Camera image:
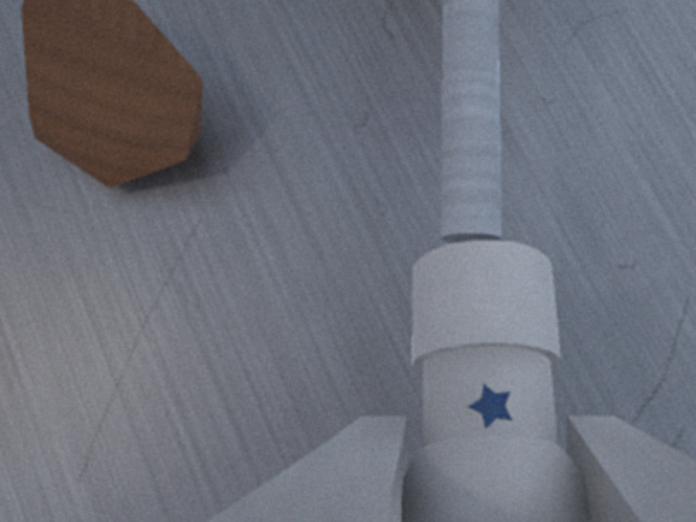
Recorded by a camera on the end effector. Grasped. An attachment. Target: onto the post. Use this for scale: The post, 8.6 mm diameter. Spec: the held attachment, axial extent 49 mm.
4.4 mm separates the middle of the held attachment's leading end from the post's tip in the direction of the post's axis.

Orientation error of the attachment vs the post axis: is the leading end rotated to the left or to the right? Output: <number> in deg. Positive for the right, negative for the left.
-2
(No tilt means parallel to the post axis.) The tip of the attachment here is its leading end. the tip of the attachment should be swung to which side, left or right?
right
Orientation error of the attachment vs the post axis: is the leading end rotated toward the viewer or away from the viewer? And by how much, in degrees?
Away, 15°
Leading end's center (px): (481, 268)
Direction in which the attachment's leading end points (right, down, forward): [-0.01, -0.87, 0.49]
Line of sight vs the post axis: 80°
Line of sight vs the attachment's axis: 67°
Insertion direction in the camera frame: [0.01, -0.97, 0.25]
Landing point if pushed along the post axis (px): (481, 237)
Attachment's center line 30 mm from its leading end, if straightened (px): (483, 500)
